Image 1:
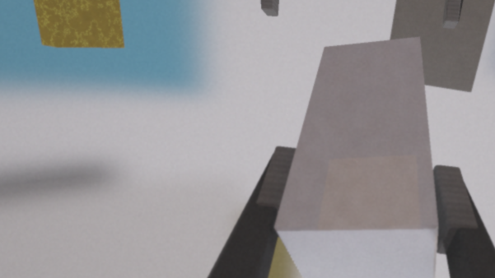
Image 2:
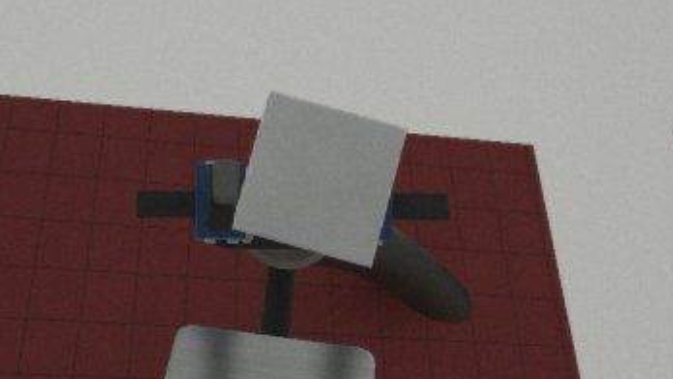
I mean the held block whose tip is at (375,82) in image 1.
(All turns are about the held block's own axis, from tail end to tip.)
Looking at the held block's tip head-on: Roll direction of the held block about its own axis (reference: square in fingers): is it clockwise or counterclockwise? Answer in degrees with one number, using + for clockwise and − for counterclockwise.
15
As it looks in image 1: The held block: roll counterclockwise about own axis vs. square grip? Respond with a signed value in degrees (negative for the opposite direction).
15
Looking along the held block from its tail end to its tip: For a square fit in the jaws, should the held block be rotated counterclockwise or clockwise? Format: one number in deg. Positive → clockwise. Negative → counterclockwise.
15
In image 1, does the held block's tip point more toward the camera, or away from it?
Away
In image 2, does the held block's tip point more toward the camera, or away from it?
Toward
